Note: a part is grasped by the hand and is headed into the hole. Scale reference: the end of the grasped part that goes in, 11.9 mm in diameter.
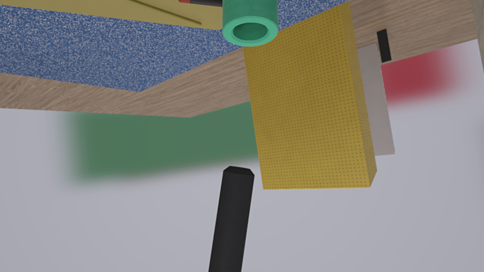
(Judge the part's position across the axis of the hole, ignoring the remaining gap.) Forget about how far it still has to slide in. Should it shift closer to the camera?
No
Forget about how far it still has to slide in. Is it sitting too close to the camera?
Yes
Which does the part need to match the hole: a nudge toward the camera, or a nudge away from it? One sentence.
It needs a nudge away from the camera.
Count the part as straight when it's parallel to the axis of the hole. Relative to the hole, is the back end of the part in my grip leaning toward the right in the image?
No
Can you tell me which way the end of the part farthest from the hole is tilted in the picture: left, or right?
Left
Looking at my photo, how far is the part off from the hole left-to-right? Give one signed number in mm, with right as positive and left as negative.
-4 mm
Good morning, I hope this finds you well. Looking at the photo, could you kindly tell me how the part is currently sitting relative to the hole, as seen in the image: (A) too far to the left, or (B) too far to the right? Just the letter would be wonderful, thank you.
A
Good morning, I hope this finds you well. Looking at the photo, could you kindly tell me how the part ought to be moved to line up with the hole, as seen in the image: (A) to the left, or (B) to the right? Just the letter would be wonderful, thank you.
B
